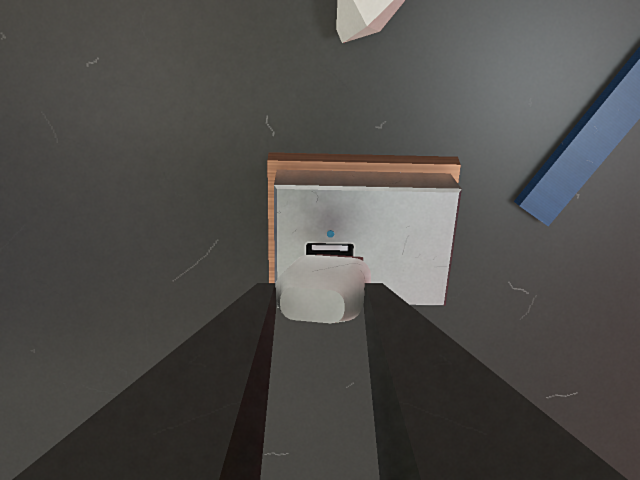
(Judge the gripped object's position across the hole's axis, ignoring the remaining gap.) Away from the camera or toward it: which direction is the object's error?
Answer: Toward the camera.

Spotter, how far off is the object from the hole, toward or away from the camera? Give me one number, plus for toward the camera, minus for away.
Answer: +1 mm

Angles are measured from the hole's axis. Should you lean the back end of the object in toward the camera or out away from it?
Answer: away

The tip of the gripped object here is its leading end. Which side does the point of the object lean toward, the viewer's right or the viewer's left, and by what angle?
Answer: The viewer's right, 11°

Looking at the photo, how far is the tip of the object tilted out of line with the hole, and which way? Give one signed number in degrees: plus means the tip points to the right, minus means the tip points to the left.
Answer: 11°

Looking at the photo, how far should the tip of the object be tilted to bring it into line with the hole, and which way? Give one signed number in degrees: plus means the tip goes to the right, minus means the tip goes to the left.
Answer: -11°

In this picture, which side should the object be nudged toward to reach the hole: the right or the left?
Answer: It should be nudged toward the left.
